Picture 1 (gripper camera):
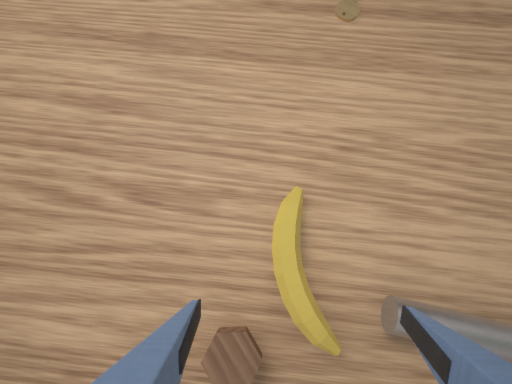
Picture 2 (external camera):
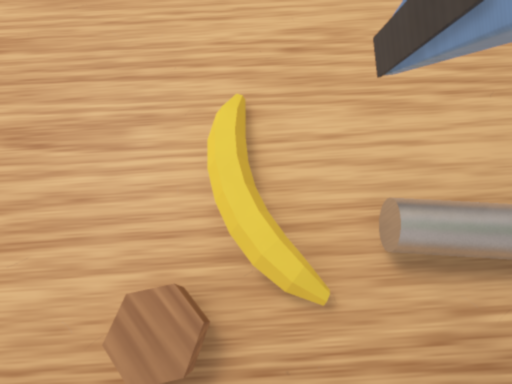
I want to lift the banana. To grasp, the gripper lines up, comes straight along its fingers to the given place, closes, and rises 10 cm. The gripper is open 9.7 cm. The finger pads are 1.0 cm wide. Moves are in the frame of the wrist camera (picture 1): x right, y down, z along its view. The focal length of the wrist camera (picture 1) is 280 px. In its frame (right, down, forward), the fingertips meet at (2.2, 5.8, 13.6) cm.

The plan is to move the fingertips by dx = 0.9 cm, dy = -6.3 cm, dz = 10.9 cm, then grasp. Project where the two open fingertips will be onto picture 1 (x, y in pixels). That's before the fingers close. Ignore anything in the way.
(235, 184) and (346, 187)

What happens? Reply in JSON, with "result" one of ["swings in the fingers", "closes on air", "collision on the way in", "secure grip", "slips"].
{"result": "closes on air"}

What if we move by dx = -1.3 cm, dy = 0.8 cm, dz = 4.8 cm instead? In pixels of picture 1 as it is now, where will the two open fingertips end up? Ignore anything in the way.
(194, 289) and (342, 294)

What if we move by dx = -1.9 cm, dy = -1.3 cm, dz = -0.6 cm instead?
(158, 285) and (367, 292)
